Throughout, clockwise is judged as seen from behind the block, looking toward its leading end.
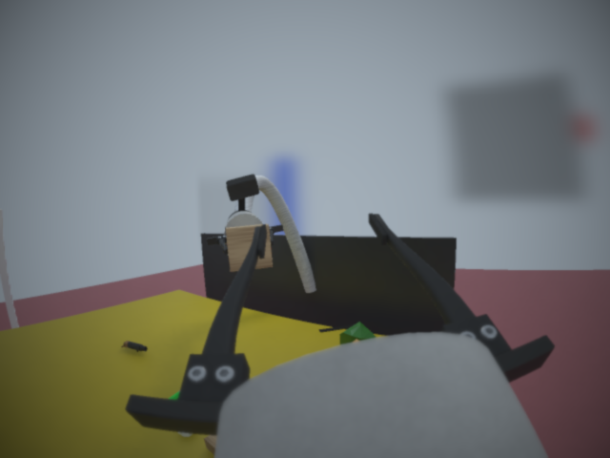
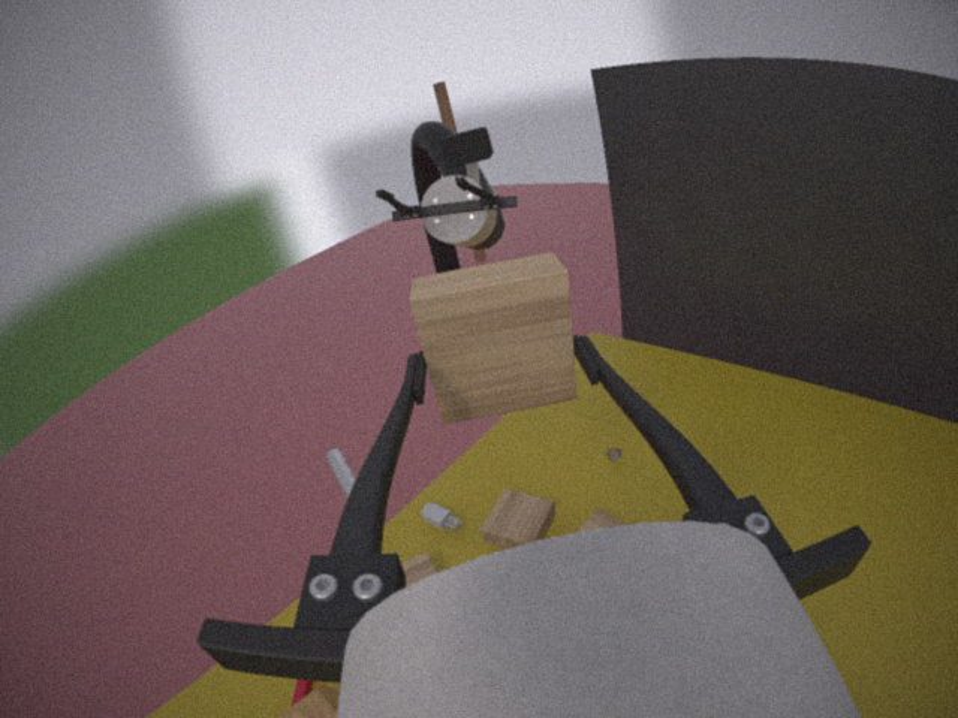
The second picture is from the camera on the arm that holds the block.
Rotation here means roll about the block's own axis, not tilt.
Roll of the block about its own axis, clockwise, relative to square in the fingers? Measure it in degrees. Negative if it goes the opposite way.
-5.0

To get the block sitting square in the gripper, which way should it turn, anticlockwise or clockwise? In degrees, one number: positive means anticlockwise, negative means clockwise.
-5.0
